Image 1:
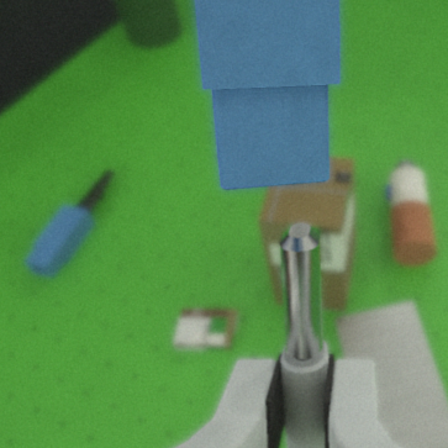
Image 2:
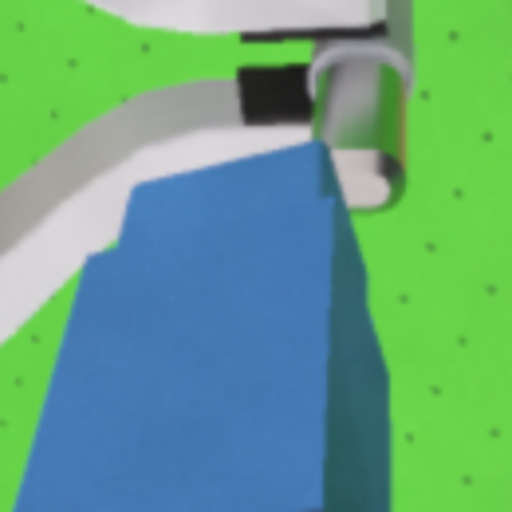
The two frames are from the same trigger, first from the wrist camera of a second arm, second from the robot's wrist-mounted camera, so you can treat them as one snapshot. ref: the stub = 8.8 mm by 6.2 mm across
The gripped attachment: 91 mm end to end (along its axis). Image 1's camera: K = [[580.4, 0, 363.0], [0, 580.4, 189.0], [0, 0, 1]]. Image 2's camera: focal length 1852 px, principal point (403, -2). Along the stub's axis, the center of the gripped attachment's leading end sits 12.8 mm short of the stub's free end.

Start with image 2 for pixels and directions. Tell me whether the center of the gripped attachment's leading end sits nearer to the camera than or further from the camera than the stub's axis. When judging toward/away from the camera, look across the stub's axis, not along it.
Nearer

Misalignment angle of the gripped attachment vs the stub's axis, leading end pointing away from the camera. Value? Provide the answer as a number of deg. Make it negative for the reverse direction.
0

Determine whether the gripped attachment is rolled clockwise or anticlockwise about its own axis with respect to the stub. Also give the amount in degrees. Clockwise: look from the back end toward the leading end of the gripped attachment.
15 degrees anticlockwise

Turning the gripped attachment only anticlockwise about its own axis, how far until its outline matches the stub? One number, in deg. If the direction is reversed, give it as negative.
-15
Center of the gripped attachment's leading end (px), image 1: (269, 167)
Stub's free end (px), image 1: (299, 229)
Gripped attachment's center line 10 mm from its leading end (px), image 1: (265, 93)
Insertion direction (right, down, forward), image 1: [0.00, 0.93, 0.36]
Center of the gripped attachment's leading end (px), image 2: (250, 234)
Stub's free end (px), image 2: (355, 190)
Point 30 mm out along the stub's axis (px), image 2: (345, 385)
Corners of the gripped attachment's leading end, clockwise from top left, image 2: (127, 183), (326, 135), (371, 283), (178, 328)
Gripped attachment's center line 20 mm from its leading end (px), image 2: (233, 375)
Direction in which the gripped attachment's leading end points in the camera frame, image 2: [-0.02, -0.37, 0.93]
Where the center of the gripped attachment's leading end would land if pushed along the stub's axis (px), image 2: (262, 161)
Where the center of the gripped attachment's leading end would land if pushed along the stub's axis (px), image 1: (275, 253)

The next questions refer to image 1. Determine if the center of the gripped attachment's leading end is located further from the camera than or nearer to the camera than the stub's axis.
Nearer

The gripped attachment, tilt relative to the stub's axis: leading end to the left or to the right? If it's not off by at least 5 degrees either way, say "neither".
neither
